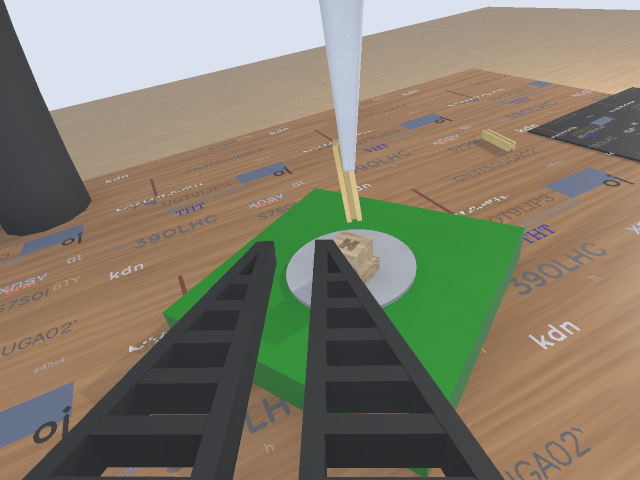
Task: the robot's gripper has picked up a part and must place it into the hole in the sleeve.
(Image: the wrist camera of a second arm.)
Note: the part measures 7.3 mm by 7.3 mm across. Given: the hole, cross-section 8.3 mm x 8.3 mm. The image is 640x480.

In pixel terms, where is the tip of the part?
(354, 217)
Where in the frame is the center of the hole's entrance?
(348, 243)
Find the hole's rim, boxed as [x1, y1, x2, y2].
[337, 237, 359, 249]
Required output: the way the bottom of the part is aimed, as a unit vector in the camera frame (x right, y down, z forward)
[0.20, 0.78, 0.59]
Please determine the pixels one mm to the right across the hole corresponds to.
2.0
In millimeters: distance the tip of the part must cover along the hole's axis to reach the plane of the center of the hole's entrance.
12.1 mm
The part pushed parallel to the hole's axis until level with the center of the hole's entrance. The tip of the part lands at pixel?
(356, 238)
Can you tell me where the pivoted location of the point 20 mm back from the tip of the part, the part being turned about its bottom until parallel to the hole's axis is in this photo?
(350, 181)
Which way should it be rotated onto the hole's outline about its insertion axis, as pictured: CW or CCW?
CW
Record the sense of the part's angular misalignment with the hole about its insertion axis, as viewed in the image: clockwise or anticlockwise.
anticlockwise
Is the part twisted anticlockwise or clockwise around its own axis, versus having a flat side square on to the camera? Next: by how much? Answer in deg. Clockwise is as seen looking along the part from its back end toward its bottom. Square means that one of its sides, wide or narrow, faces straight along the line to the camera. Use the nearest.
Hard to tell from this view: somewhere between 6 degrees clockwise and 22 degrees anticlockwise. I'd look again from closer, or from another side.
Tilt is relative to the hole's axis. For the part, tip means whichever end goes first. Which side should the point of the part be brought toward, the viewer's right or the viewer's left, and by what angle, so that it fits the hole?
The viewer's left, 4°
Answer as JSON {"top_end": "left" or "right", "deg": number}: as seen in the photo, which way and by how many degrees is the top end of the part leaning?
{"top_end": "left", "deg": 4}
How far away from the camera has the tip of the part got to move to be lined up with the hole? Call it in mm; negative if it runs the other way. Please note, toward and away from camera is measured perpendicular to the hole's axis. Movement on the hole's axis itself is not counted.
-4.1
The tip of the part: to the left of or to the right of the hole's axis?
right
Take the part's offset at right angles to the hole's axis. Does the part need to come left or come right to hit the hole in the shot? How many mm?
Left, 4.2 mm
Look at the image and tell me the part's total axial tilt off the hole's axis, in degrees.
4 degrees
